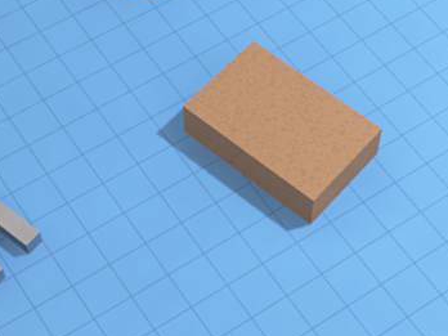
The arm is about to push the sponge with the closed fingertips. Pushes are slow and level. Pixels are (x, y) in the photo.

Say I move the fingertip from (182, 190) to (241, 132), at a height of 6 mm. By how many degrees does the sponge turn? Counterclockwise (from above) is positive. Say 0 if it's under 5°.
-24
